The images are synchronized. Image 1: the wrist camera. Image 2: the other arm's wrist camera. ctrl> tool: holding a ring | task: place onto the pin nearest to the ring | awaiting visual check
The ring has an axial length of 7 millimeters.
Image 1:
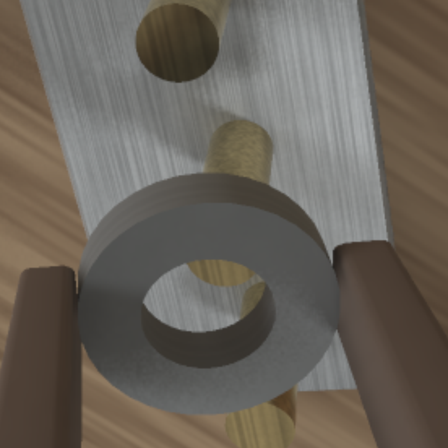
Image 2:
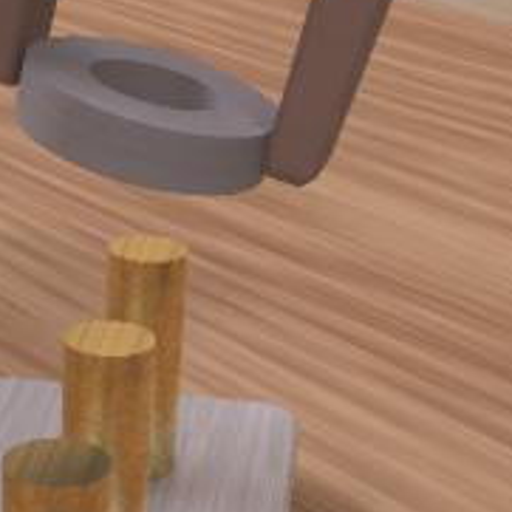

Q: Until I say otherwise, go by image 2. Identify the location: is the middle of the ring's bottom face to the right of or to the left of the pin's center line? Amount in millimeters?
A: Right, 2.7 mm

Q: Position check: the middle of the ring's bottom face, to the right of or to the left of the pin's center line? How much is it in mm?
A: Right, 2.7 mm

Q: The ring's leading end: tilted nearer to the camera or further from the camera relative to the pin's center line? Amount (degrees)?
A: Further, 4°

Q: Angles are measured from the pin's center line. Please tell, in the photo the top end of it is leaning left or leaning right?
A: right

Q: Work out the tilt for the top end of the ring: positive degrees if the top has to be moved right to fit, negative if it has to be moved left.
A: -11°

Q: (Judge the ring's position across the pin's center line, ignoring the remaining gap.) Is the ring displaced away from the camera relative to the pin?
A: Yes

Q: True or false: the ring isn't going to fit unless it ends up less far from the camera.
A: True

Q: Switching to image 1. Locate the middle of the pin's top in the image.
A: (222, 255)

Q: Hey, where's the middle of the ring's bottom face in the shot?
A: (202, 280)

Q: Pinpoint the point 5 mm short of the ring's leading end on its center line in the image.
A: (205, 303)

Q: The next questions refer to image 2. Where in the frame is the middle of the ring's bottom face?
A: (140, 141)

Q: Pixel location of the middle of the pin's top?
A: (109, 338)

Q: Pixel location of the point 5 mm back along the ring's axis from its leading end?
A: (150, 103)

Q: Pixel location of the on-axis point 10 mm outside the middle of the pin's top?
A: (112, 260)

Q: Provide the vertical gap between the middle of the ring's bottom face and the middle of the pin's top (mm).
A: 21.7 mm

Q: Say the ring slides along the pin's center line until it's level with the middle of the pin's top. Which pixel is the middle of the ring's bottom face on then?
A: (133, 308)

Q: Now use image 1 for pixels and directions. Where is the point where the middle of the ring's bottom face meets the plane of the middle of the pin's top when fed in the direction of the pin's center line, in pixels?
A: (218, 194)
